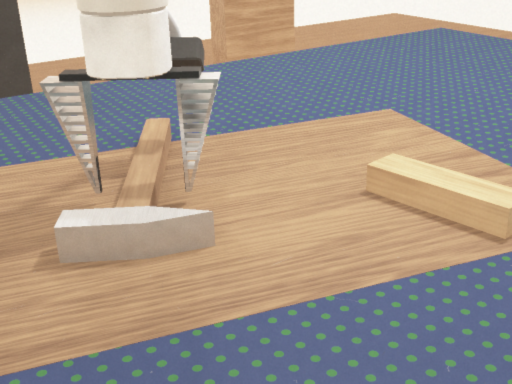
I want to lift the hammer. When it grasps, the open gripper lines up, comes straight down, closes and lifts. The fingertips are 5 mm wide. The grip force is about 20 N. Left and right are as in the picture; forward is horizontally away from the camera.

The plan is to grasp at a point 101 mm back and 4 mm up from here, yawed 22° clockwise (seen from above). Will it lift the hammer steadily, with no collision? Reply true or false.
false
